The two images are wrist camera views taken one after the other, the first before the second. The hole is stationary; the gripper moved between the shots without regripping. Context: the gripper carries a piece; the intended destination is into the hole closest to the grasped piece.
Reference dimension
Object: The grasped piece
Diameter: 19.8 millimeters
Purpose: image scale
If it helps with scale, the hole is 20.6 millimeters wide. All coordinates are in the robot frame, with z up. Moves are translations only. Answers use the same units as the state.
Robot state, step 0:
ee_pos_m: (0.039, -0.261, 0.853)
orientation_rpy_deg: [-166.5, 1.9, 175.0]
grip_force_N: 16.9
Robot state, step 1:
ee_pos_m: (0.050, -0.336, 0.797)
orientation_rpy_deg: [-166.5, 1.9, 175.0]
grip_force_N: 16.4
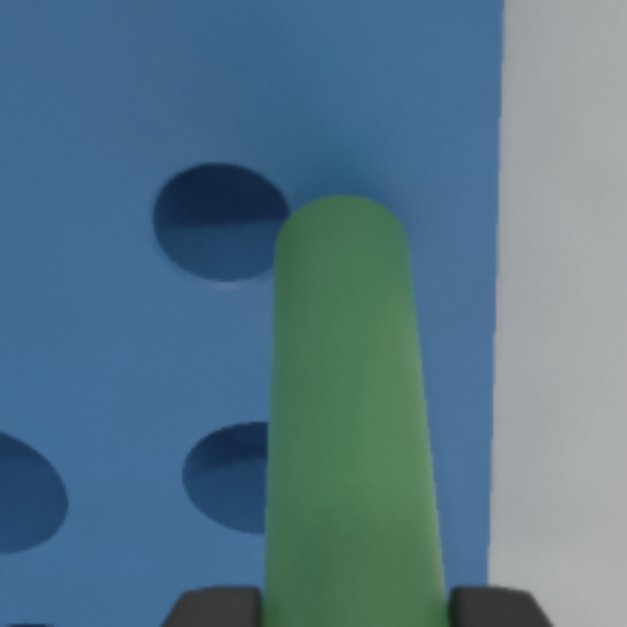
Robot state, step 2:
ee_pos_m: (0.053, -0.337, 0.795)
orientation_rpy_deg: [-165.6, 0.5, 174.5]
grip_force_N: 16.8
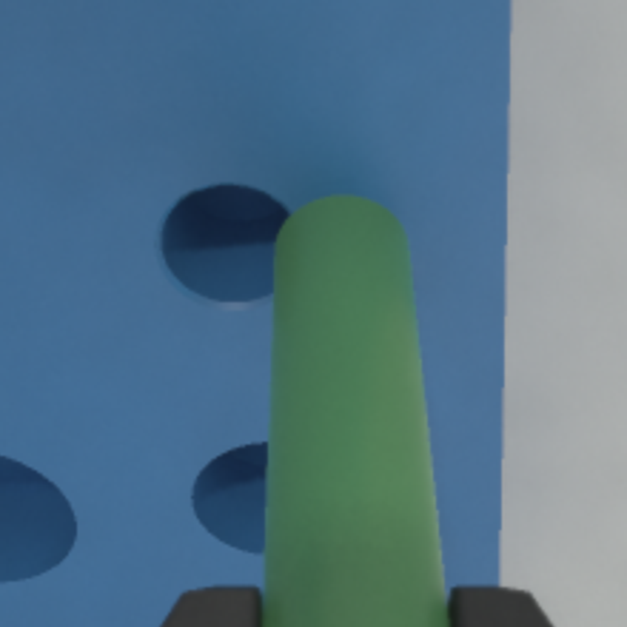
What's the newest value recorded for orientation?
[-165.6, 0.5, 174.5]
